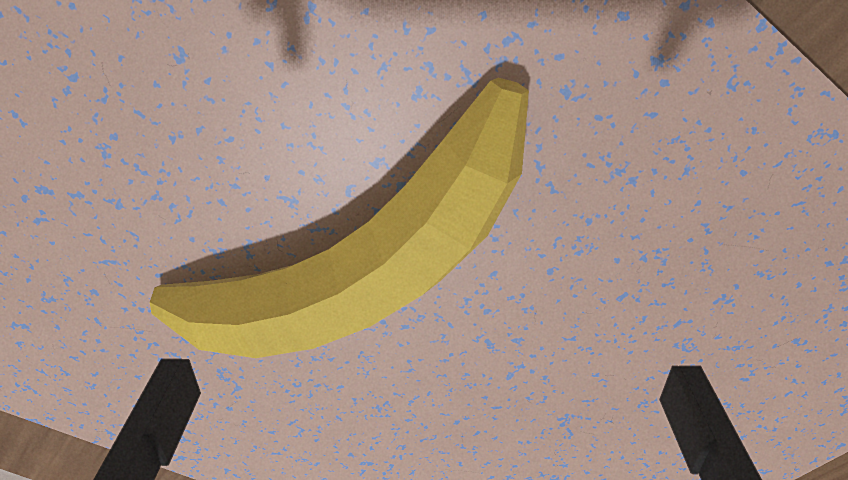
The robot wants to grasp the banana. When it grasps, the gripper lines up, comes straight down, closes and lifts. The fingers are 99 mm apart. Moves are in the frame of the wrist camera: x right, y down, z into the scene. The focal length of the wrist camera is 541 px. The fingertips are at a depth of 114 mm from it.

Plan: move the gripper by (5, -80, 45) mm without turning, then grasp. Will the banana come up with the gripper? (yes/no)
no
